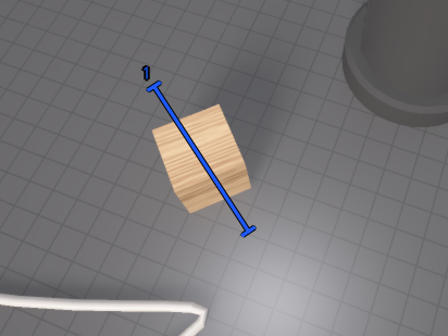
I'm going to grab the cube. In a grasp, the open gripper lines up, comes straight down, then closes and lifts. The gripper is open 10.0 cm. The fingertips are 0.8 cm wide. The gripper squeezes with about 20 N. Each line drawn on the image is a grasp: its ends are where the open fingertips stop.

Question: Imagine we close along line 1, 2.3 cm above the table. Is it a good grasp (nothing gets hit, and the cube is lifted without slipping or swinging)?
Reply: Yes
